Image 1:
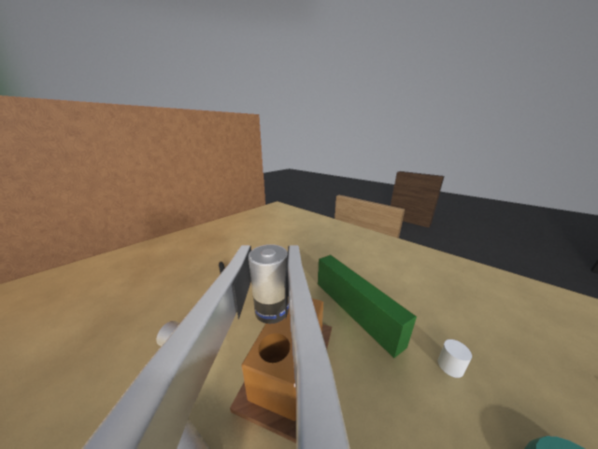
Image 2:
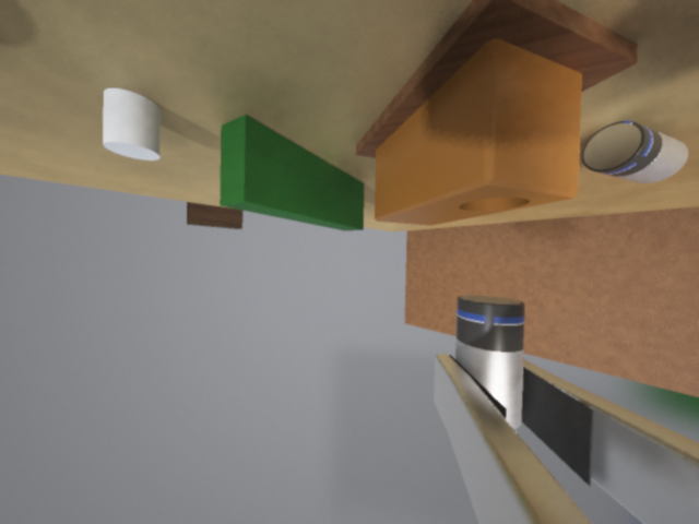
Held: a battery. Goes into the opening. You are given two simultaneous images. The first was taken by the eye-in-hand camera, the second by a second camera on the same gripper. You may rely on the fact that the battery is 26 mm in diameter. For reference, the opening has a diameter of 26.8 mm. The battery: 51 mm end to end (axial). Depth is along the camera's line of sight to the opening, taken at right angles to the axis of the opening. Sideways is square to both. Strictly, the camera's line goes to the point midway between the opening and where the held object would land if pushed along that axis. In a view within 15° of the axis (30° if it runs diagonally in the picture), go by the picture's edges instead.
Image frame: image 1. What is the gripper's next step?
It's lined up and straight, so push it straight in.
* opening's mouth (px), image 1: (274, 347)
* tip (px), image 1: (272, 310)
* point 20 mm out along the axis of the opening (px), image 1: (273, 330)
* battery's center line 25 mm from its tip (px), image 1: (270, 283)
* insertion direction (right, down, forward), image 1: [0.00, 0.92, 0.40]
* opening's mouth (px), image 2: (492, 205)
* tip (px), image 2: (489, 299)
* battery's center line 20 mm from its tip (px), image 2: (487, 344)
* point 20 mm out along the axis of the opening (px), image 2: (490, 250)
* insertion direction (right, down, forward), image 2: [0.02, -1.00, -0.01]
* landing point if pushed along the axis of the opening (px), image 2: (491, 205)
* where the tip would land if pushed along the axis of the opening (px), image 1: (274, 347)

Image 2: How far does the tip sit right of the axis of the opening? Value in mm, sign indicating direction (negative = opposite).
-0.1
